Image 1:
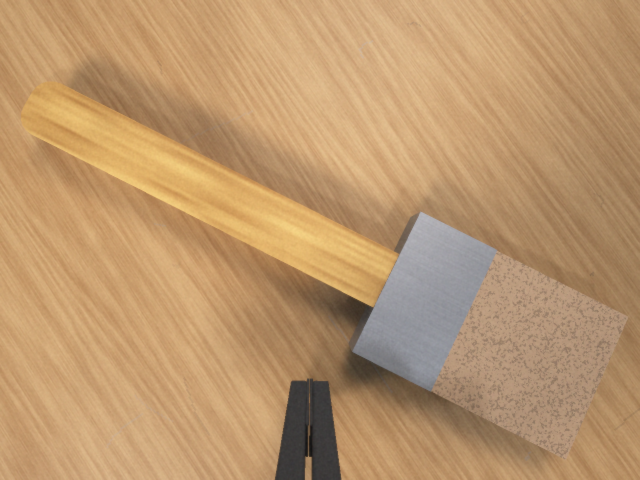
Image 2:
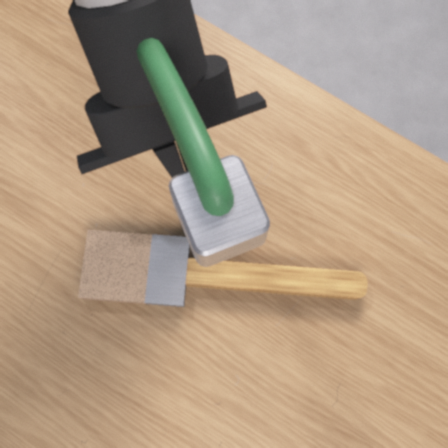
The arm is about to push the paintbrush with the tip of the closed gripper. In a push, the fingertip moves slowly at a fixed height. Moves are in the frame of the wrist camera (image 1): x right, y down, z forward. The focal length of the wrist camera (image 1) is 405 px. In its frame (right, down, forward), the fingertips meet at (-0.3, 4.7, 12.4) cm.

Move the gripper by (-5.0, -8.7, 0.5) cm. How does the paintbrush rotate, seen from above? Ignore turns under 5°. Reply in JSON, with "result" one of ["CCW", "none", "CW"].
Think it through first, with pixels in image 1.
The push goes from (309, 395) to (153, 116).
In image 1, it goes mostly up.
The center of mass is at (369, 273).
The push's line passes left of the center of mass.
Pushing up, left of the center of mass, turns it clockwise.
Answer: {"result": "CW"}

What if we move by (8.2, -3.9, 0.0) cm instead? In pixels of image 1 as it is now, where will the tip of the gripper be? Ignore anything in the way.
(578, 266)

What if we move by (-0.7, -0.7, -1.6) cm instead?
(280, 393)

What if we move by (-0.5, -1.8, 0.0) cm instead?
(294, 336)
